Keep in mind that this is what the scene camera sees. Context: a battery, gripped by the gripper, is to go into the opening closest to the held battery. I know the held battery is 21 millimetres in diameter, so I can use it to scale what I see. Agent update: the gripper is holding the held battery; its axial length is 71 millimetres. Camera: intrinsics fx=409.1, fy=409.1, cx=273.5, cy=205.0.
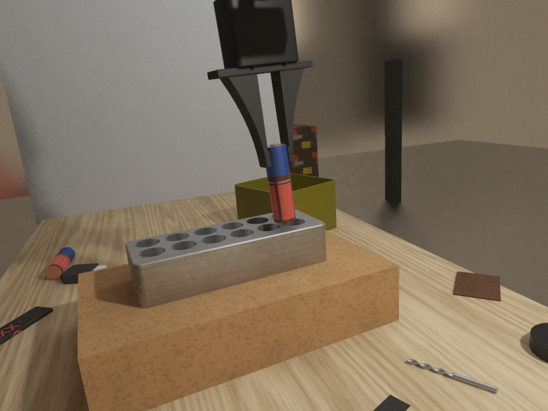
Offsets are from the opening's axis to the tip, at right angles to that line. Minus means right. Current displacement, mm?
8.1 mm

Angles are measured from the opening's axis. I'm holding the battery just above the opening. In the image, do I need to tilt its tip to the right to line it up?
No
